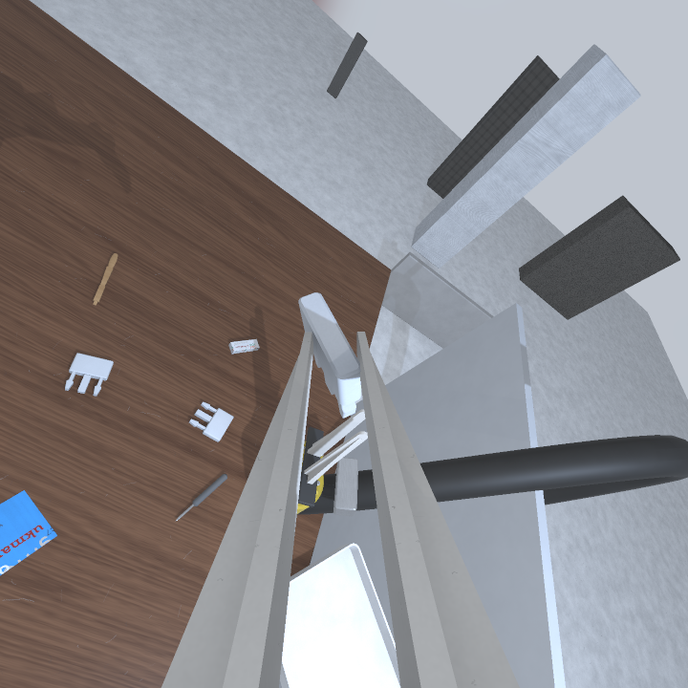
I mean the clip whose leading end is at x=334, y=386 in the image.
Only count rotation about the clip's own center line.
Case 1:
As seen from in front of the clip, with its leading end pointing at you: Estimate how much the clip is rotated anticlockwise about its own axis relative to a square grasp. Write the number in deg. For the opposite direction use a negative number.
-23
